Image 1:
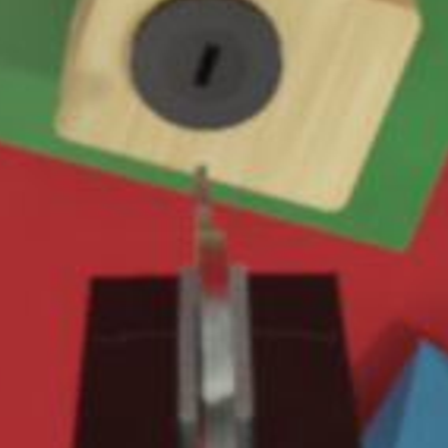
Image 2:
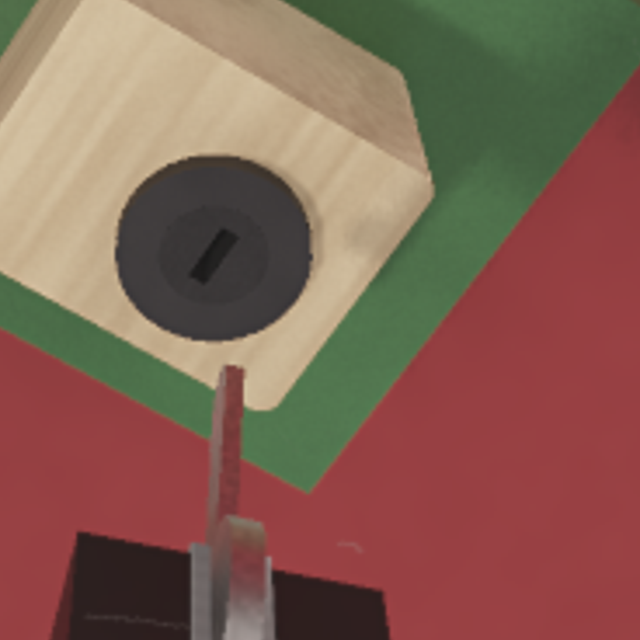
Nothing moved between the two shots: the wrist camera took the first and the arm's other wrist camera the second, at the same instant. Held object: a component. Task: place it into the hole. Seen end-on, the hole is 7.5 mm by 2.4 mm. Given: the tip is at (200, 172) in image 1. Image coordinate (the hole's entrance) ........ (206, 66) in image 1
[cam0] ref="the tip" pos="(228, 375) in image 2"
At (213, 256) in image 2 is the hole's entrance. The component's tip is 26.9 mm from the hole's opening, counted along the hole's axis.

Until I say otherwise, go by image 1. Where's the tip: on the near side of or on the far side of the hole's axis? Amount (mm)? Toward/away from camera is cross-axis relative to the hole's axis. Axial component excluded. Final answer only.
Far side, 0.9 mm

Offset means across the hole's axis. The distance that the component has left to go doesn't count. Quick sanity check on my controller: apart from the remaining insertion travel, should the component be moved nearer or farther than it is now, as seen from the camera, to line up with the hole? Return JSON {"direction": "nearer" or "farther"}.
{"direction": "nearer"}

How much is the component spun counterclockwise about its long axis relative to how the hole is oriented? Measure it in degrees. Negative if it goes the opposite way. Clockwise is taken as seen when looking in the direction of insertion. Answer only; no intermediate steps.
19

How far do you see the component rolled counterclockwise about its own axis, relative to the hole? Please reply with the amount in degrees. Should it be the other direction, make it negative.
19

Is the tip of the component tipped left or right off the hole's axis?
Left

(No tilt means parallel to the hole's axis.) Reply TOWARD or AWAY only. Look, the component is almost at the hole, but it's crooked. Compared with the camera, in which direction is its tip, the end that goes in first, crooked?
AWAY

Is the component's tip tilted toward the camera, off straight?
No.
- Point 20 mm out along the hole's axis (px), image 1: (207, 138)
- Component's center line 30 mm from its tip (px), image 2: (216, 579)
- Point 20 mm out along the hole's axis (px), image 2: (216, 345)
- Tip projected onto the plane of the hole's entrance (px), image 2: (224, 251)
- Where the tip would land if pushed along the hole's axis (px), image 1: (200, 71)
